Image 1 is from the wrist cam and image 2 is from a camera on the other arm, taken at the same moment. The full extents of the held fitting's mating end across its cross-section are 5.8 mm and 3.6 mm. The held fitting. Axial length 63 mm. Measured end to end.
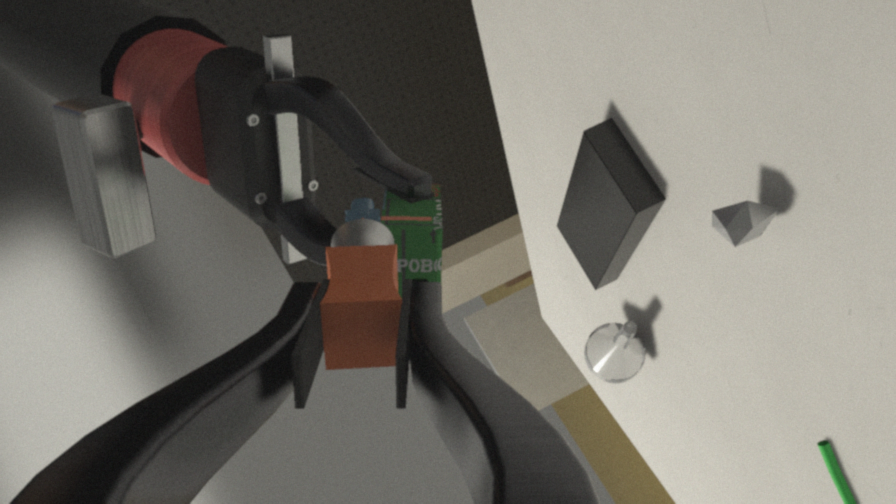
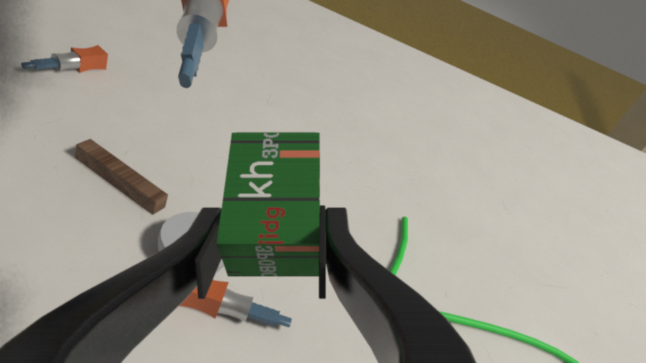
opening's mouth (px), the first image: x=419, y=283
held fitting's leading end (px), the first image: x=362, y=204
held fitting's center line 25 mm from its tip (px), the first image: x=362, y=246
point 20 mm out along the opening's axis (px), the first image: x=419, y=318
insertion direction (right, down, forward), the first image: [-0.03, -0.45, 0.89]
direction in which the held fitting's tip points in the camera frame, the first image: [-0.11, -0.45, 0.89]
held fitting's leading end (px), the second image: x=184, y=81
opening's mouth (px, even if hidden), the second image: x=295, y=154
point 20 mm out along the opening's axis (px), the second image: x=297, y=107
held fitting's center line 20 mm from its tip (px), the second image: x=195, y=41
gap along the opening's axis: 16 mm
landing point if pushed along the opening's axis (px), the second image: x=175, y=121
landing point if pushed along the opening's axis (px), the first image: x=366, y=181
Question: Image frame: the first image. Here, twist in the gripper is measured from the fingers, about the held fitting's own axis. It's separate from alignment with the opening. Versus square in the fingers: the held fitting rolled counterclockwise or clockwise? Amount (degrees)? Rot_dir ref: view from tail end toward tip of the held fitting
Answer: 0°
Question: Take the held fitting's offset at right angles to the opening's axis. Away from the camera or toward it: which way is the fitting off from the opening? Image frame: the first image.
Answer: toward
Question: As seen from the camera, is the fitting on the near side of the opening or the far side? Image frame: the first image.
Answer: near
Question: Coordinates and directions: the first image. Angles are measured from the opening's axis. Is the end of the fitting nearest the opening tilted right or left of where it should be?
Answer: left
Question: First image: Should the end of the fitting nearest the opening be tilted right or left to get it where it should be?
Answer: right
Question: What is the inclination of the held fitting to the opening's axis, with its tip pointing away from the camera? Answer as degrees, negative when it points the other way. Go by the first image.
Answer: 0
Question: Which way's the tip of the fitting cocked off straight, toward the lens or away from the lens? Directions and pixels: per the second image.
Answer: Toward
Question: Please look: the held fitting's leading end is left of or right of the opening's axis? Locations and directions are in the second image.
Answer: left
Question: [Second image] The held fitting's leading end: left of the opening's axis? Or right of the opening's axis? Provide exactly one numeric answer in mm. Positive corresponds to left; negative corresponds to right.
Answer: 35
